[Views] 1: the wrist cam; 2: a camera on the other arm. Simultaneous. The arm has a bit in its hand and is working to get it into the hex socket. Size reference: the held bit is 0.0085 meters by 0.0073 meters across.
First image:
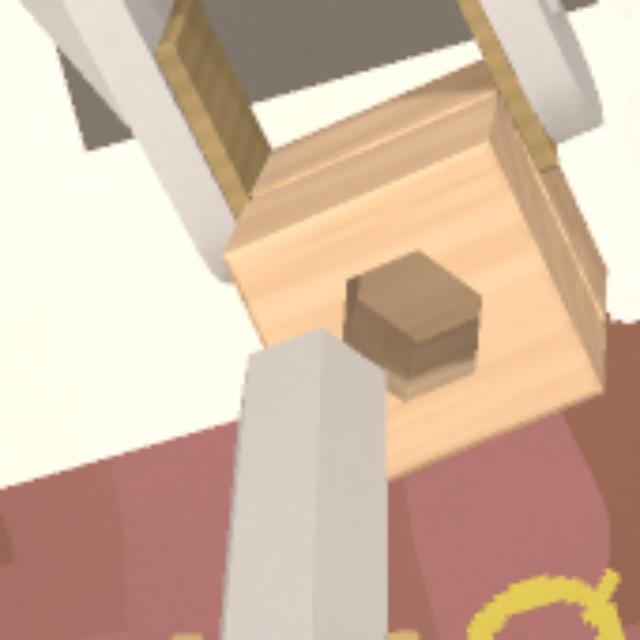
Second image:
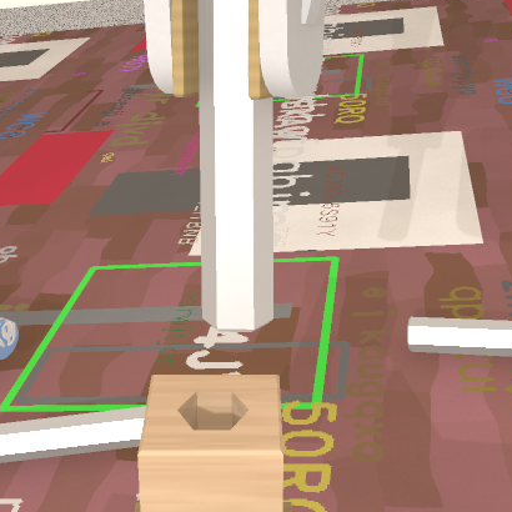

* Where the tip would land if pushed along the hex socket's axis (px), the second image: (238, 424)

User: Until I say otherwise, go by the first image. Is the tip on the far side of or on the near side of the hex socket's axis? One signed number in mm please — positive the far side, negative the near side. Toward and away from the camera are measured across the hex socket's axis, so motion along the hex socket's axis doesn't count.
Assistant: -0.1
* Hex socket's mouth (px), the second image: (213, 409)
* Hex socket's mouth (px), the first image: (411, 326)
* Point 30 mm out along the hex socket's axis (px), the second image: (209, 192)

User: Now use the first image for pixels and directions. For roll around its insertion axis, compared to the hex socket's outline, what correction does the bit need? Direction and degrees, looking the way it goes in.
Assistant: Counterclockwise 3°
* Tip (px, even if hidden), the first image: (311, 393)

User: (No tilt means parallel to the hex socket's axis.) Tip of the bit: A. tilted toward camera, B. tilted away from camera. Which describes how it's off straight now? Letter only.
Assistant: A
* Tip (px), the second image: (237, 322)
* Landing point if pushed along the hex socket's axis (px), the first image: (340, 302)
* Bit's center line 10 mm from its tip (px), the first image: (307, 504)
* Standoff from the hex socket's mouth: 14.4 mm
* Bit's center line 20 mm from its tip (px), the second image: (236, 155)

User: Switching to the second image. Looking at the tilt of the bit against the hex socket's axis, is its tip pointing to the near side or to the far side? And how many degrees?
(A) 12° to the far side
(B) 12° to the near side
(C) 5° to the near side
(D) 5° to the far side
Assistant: B

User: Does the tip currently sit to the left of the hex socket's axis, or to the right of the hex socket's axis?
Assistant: Right

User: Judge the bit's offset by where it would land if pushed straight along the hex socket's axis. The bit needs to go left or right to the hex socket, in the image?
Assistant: Left
